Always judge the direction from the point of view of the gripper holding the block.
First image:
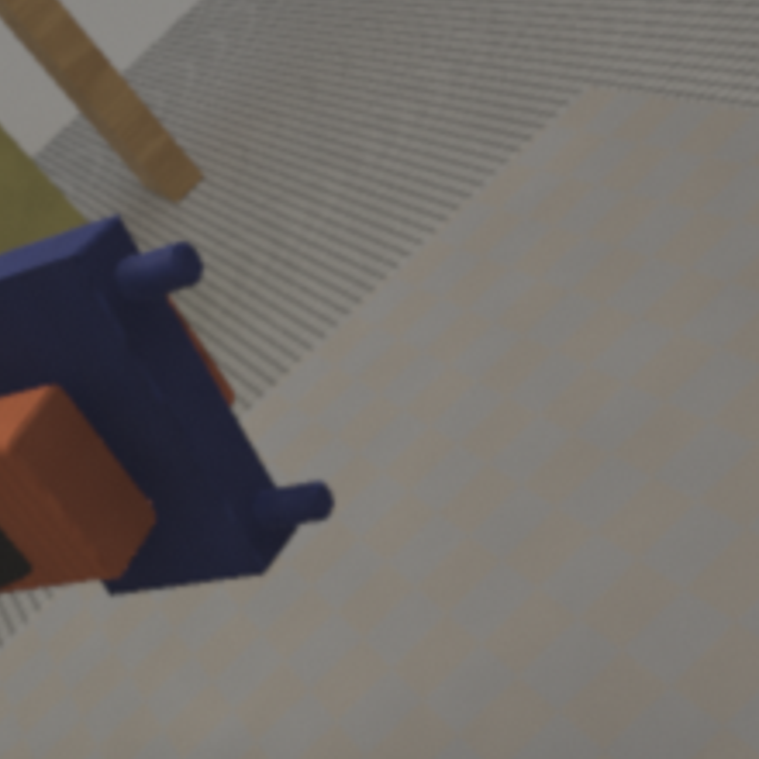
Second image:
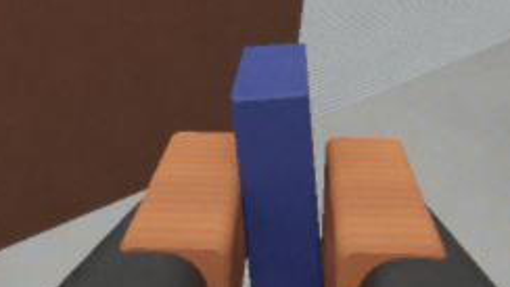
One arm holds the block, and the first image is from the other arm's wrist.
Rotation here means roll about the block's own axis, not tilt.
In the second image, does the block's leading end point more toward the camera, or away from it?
Away
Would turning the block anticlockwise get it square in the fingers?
No
